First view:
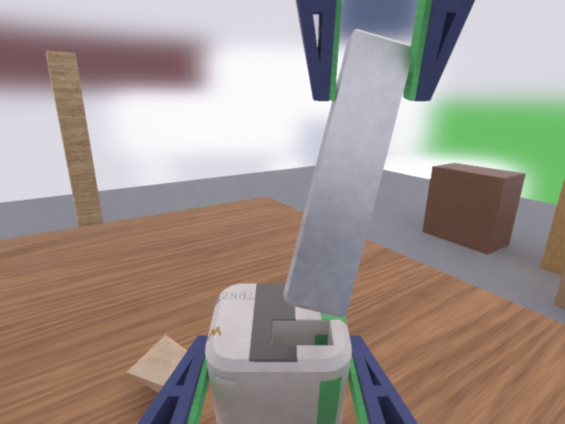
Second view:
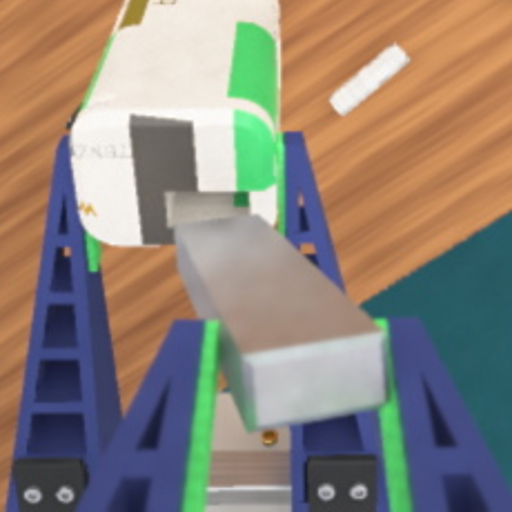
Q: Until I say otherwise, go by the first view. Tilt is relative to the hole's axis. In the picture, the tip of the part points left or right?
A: left
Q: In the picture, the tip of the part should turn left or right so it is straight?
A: right
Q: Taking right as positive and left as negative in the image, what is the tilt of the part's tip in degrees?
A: -11°
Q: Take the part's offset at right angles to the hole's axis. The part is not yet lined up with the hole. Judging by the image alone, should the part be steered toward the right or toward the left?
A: Toward the left
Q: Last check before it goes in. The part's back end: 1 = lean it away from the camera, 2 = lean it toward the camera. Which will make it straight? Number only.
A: 2
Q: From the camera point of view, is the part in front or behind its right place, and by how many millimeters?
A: Behind, 0.6 mm
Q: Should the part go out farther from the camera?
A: No
